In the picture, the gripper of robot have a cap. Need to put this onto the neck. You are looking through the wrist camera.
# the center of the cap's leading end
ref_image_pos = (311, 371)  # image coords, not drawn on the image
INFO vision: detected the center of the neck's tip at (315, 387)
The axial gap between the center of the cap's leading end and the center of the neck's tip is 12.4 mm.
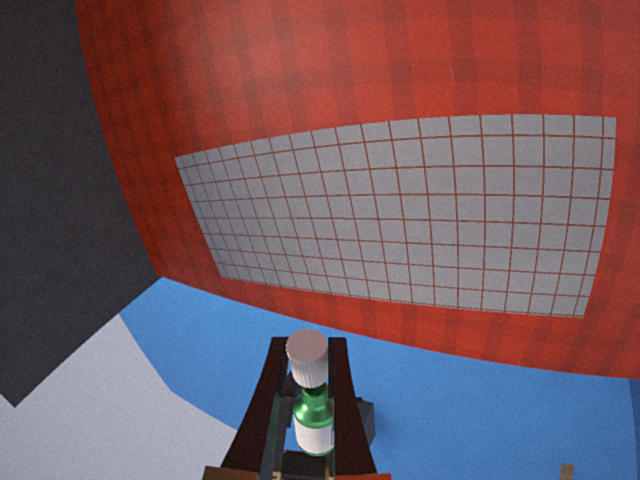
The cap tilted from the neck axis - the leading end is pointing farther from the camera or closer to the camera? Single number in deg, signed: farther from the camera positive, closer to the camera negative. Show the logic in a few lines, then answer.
If it were straight, the cap would be seen about 41° from end-on
It's seen about 30° from end-on
Its back end leans 41 - 30 = 11° closer to the camera, so its leading end points farther from the camera
So: 11

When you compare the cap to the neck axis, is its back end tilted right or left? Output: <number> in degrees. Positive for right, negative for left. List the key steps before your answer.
Leading end at (311, 371)
20 mm back along its center line: (307, 351)
If it were straight, that would be at (310, 344)
The difference has a component of 2.5 px left
At about 2.1 px/mm, that's 2.5 / 2.1 = 1.2 mm
Its back end leans asin(1.2 / 20) = 3° that way, so its leading end points right
So: -3

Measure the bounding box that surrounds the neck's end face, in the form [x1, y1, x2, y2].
[302, 377, 328, 397]

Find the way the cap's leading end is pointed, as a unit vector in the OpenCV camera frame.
[0.06, 0.79, 0.62]

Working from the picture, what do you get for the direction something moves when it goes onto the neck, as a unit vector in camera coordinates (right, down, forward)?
[0.01, 0.90, 0.44]

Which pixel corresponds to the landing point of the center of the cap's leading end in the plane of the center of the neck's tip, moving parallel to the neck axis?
(312, 386)

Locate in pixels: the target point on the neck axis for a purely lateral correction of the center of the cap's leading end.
(314, 372)
